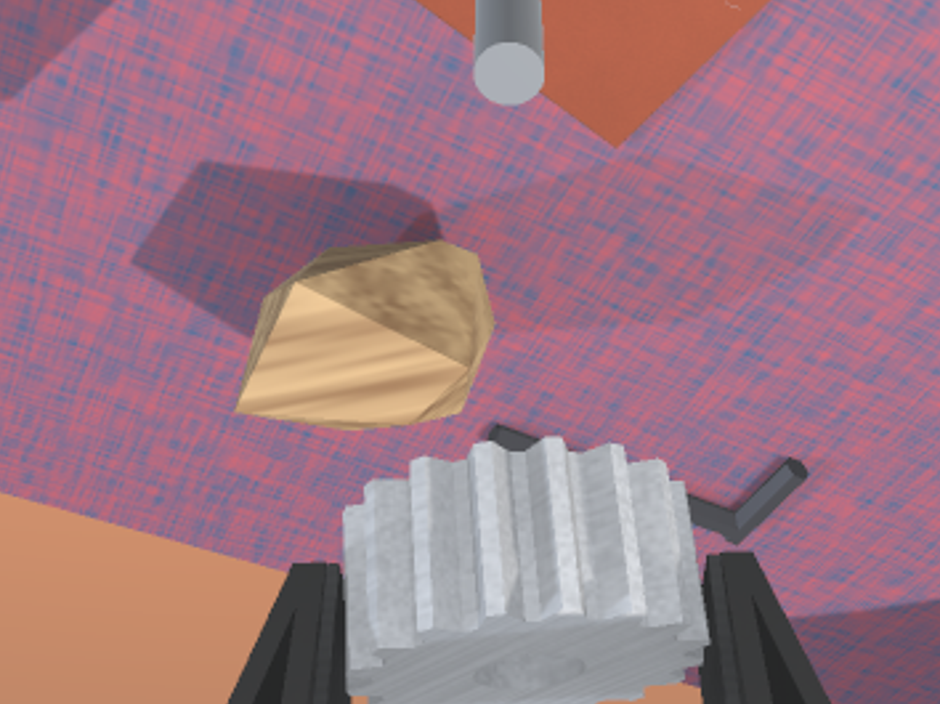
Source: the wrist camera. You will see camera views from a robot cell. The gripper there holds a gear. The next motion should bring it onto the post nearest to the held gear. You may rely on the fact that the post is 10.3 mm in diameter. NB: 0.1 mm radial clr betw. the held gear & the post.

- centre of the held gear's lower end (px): (515, 516)
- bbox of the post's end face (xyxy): [473, 42, 544, 105]
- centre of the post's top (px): (509, 74)
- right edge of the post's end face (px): (544, 74)
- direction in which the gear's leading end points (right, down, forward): [-0.10, -0.87, 0.49]

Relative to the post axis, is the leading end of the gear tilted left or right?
left

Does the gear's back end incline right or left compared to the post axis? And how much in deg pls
right, 4 degrees
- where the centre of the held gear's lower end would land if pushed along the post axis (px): (509, 79)

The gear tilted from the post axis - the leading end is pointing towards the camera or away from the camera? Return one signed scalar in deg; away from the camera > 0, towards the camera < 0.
-17

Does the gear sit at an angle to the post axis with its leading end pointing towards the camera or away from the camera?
towards
